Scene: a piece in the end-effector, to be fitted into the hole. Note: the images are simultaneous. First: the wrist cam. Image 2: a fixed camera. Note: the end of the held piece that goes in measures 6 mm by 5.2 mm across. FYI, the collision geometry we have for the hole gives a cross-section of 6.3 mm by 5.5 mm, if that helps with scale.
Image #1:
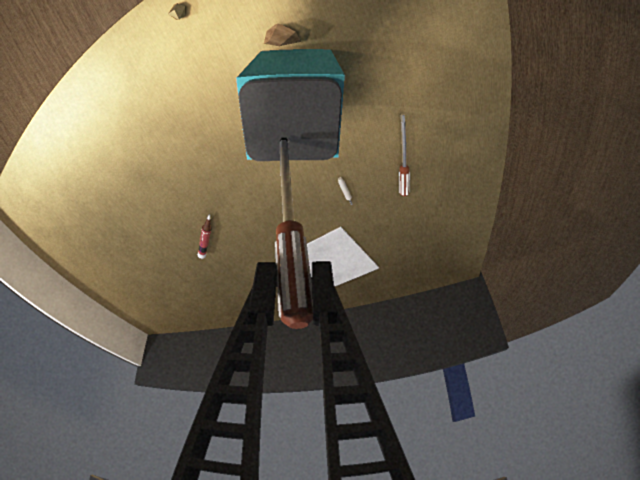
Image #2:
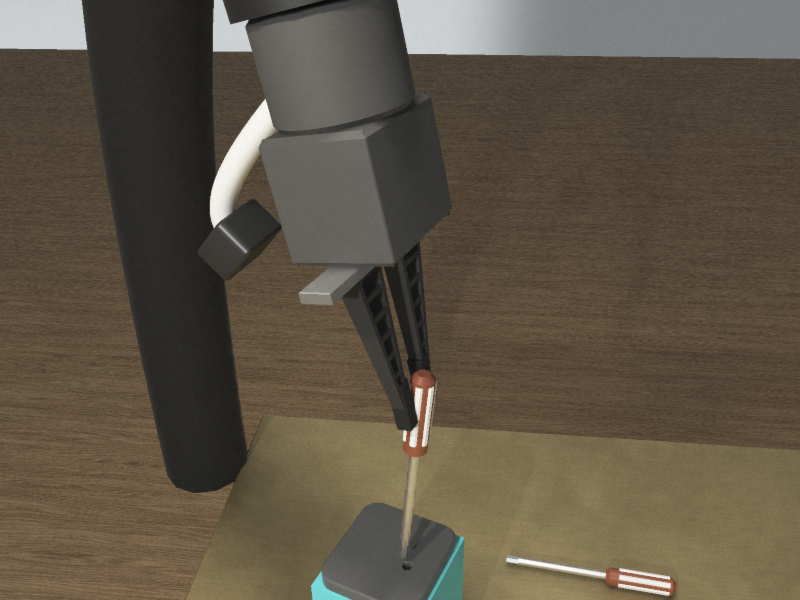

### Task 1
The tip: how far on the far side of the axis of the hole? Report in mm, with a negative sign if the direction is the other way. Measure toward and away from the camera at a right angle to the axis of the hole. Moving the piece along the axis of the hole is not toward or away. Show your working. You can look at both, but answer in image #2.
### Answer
Image #2: tip at (402, 555), hole at (407, 565)
Image #1: tip at (283, 142), hole at (284, 140)
Let g be the gap along the axis, d the offset away from image #2's camera, and s the offset to the right in image #2
s ≈ -2.4 mm
In image #2 it looks 6.1 mm out along the axis: 0.64 g + 0.77 d = 6.1
In image #1 it looks 1.4 mm out along the axis: 0.47 g - 0.52 d + 0.71 s = 1.4
Solving: g = 8.0 mm, d = 1.3 mm
Final answer: 1.3

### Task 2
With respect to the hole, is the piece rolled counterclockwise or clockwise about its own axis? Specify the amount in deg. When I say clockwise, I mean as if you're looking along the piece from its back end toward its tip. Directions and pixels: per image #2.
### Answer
Hard to tell from this view: probably between 4° clockwise and 26° counterclockwise. A closer look or another angle would help.

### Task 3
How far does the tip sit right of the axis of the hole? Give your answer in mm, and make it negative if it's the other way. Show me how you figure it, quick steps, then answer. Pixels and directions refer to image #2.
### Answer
Tip at (402, 555), hole at (407, 565)
Gap along the axis ≈ 8.1 mm
Pushed straight in, it lands at (403, 564)
Its miss has a component of 4.0 px left
Scale that way ≈ 1.64 px/mm
Offset = 4.0 / 1.64 = 2.4 mm
Final answer: -2.4

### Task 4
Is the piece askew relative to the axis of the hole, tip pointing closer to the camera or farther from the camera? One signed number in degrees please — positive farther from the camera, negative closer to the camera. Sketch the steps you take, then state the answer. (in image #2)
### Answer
Tip at (402, 555)
50 mm back along its center line: (410, 492)
If it were straight, that would be at (401, 495)
The difference has a component of 3.2 px farther from the camera
At about 1.27 px/mm, that's 3.2 / 1.27 = 2.5 mm
Its back end leans asin(2.5 / 50) = 3° that way, so its tip points closer to the camera
Final answer: -3
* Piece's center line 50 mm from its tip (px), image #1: (286, 188)
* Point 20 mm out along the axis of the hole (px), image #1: (282, 154)
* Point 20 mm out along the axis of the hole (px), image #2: (406, 542)
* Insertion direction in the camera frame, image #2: [0.02, 0.86, 0.51]
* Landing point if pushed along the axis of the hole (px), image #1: (284, 137)

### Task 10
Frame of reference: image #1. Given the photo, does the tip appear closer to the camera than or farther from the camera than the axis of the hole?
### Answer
Closer
